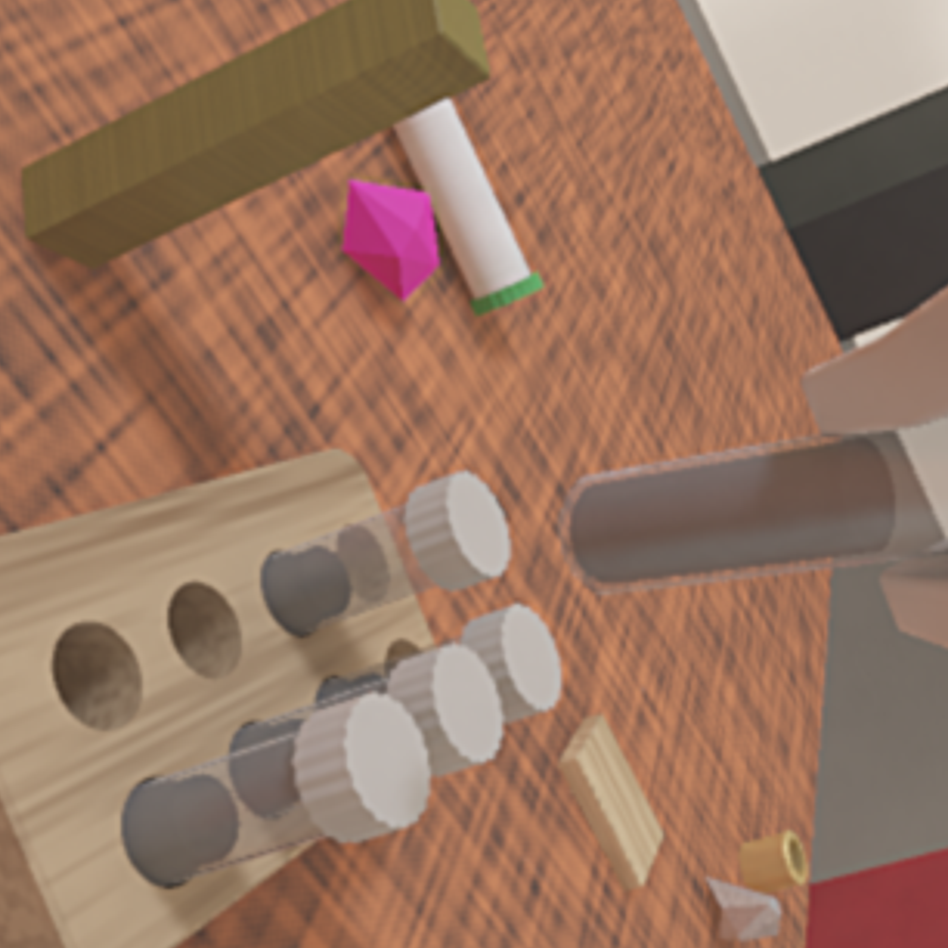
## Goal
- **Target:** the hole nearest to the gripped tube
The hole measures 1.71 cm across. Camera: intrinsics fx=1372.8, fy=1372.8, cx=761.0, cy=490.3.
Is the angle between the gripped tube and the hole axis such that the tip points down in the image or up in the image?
Up

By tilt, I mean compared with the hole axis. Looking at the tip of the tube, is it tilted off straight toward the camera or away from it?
Away

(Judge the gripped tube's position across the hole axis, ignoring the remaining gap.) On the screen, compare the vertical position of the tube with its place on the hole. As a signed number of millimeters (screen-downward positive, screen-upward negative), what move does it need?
-5.2 mm

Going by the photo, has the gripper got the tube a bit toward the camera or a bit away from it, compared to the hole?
A bit toward the camera, 1.8 mm.

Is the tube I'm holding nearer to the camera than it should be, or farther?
It's nearer than it should be.

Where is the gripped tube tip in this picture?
(594, 535)

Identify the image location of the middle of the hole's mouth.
(98, 675)

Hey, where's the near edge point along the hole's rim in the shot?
(56, 690)

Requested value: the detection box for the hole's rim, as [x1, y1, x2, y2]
[51, 621, 142, 731]

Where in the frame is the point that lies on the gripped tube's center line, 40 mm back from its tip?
(864, 495)

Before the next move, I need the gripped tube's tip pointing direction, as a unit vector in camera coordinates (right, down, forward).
[-0.85, 0.13, 0.52]

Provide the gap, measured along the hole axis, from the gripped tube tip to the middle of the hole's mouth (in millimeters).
83.8 mm

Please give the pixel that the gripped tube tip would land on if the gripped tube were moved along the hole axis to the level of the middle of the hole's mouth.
(102, 711)

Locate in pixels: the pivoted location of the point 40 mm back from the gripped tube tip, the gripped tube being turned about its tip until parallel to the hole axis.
(877, 433)

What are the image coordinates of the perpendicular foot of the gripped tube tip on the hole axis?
(585, 496)

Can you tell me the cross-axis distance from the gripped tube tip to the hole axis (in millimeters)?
5.5 mm
